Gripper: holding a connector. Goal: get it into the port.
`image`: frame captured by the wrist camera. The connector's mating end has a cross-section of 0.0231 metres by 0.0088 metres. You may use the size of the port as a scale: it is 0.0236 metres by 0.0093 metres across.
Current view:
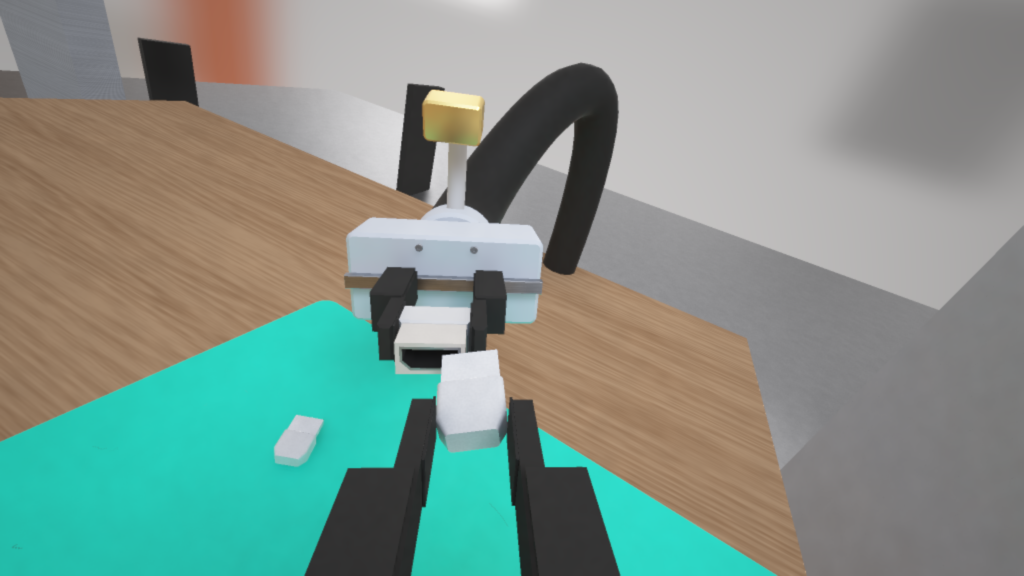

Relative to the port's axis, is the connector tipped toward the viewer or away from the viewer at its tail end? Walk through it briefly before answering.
If it were straight, the connector would be seen about 32° from end-on
It's seen about 44° from end-on
Its tail end leans 44 - 32 = 12° away from the viewer, so its leading end points toward the viewer
So: Away
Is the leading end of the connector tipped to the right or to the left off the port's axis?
Left
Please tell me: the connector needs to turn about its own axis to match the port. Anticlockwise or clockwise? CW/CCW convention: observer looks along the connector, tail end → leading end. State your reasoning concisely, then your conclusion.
Across its leading end, its midline runs from x=444, y=362 to x=497, y=356
Matched to the port, that would run from x=443, y=359 to x=497, y=359
So it's rolled about 8° anticlockwise
So: Clockwise
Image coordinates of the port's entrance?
x=430, y=358
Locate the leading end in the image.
x=471, y=359
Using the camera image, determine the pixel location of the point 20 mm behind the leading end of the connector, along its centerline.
x=472, y=396
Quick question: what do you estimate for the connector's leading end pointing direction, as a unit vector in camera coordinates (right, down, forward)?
[-0.11, -0.55, 0.83]
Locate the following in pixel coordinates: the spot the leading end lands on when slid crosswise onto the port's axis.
x=429, y=360
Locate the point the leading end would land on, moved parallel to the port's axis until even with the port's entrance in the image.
x=471, y=358
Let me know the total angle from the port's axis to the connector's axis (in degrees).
13
